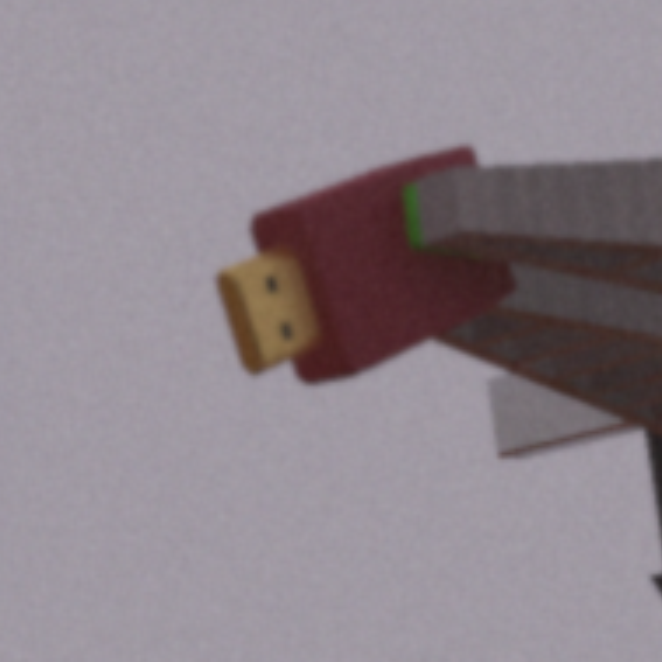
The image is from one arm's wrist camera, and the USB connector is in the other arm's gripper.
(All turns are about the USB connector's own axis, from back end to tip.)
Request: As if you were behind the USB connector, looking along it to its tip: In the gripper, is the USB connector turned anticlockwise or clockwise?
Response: anticlockwise

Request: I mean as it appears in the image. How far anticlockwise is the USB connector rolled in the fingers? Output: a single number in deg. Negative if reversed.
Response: -4

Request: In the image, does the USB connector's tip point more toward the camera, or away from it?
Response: toward
